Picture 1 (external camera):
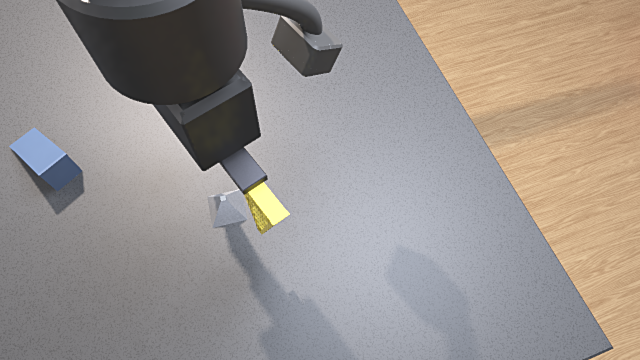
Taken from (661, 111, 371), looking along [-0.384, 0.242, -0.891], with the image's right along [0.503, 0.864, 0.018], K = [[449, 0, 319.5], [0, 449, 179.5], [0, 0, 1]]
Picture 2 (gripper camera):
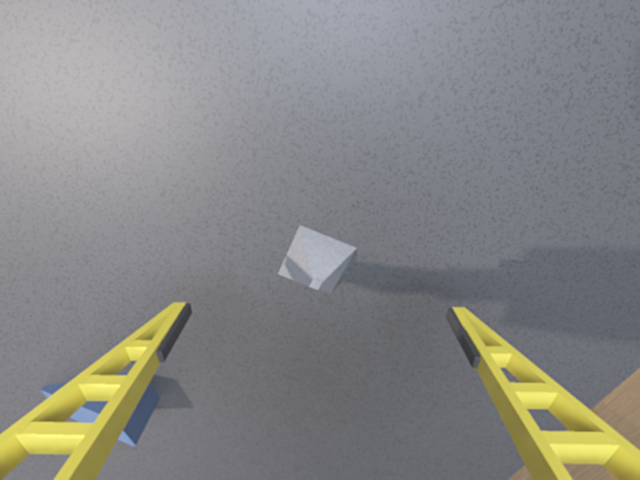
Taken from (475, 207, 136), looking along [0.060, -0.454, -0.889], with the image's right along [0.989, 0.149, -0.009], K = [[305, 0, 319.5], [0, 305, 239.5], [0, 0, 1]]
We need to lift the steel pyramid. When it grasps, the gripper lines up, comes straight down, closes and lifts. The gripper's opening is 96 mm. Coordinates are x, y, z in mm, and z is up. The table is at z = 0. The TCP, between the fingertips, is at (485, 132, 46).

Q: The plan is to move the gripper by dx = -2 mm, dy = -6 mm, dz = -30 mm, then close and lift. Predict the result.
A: It slips out of the fingers as they lift.

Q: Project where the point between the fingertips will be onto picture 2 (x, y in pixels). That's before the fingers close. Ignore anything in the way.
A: (314, 278)

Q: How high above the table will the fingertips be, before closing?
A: 16 mm

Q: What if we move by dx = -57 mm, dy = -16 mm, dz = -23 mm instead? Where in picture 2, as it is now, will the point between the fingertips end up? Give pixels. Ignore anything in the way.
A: (190, 288)

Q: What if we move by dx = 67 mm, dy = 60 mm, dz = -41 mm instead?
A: (499, 153)

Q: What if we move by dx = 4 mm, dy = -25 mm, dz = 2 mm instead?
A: (320, 362)

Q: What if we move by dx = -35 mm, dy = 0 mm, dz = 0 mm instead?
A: (224, 298)

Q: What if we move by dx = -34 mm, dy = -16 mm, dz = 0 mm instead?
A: (227, 329)

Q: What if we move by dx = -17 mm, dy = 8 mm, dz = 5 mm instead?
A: (274, 296)

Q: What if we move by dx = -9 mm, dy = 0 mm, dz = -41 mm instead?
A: (302, 253)
